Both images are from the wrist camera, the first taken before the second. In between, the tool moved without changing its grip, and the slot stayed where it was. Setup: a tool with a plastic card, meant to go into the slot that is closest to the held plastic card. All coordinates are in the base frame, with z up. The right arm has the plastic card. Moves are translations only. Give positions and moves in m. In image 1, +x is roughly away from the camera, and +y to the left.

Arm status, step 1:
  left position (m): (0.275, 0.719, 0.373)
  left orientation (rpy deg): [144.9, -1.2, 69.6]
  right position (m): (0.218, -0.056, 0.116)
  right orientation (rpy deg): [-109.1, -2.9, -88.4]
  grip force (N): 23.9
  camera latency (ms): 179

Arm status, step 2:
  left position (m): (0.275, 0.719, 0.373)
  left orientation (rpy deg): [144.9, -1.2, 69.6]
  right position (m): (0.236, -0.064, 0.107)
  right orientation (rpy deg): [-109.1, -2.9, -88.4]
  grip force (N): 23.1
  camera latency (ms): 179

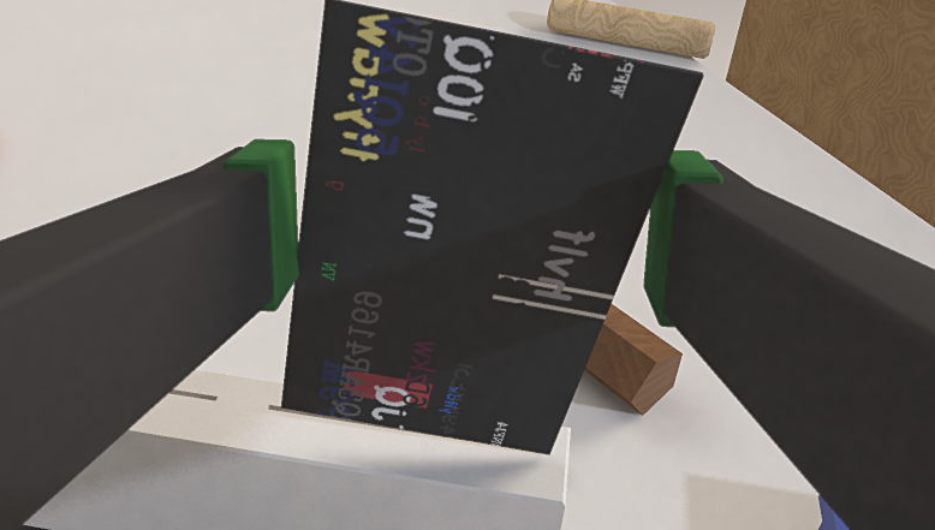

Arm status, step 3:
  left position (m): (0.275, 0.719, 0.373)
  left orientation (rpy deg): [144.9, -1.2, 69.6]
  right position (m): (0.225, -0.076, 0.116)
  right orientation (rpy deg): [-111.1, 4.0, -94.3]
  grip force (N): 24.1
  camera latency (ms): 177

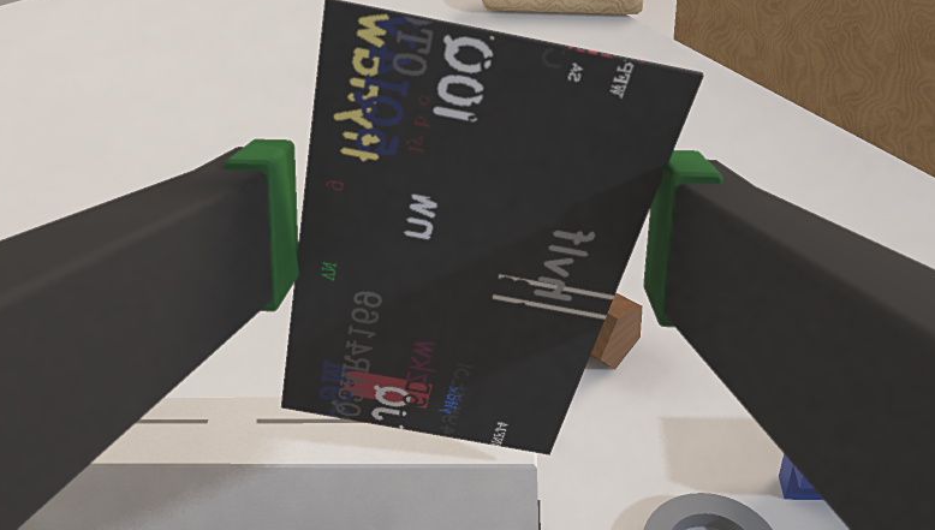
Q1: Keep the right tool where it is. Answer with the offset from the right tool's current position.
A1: (0.000, 0.000, 0.000)

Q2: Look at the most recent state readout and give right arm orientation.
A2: [-111.1, 4.0, -94.3]
